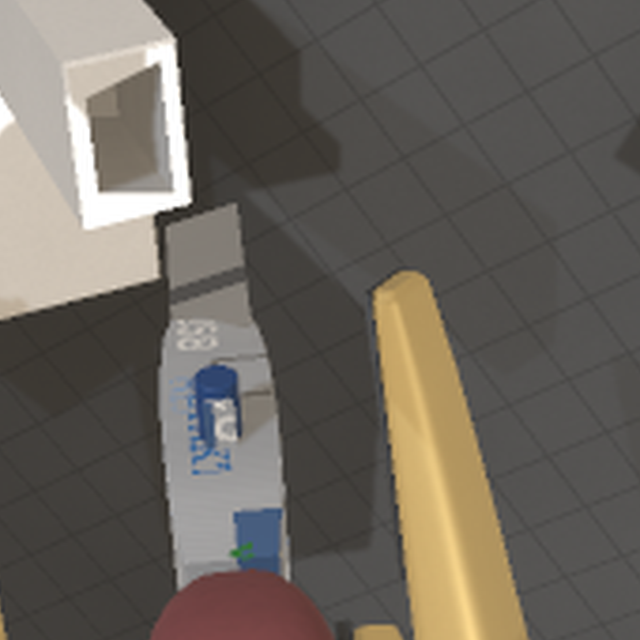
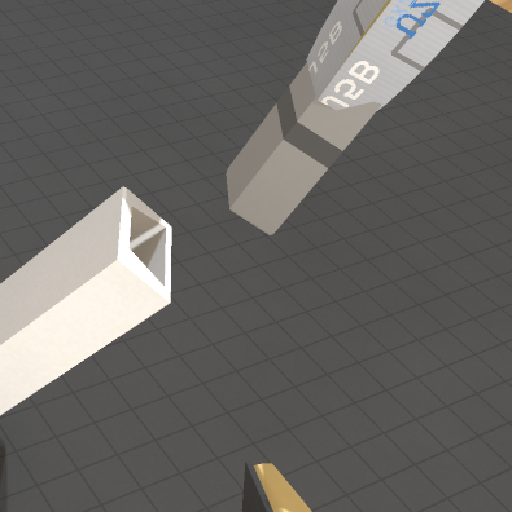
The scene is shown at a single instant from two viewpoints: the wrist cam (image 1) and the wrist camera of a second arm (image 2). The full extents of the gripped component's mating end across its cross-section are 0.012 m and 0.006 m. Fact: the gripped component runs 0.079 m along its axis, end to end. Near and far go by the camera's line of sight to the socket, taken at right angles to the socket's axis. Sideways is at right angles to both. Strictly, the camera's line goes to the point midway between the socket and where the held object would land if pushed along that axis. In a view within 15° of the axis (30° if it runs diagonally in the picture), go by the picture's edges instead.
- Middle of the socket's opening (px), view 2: (148, 241)
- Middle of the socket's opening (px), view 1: (129, 137)
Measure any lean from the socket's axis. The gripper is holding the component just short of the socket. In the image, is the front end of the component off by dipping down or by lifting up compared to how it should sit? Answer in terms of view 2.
down
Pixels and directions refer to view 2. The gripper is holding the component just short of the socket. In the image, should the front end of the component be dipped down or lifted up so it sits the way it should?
up
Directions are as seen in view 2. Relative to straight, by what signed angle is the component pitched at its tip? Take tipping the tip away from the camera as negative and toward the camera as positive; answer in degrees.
-6°
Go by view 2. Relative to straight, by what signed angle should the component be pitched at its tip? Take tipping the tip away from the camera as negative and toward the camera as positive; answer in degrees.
+6°
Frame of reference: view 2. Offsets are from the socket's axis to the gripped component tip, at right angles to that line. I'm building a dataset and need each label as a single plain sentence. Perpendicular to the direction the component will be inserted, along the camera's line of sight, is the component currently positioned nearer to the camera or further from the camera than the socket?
It is positioned nearer to the camera.
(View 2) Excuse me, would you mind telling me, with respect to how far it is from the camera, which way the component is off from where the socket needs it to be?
Too near the camera
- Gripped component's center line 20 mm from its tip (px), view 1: (217, 394)
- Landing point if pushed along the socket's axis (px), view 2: (152, 266)
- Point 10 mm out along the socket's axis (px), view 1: (165, 187)
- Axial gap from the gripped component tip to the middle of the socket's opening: 16.3 mm
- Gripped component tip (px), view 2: (246, 200)
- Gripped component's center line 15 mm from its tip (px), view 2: (321, 105)
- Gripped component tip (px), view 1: (205, 266)
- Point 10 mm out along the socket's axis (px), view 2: (203, 201)
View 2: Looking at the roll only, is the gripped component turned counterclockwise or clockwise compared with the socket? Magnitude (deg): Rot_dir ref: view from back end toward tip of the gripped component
1° clockwise
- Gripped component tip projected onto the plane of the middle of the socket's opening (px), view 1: (145, 181)
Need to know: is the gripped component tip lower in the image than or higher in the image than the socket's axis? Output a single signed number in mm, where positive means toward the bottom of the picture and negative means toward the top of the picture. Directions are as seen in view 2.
+3.2
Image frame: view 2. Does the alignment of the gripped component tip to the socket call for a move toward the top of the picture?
Yes
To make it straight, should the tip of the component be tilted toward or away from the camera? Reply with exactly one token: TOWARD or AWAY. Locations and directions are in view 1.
TOWARD
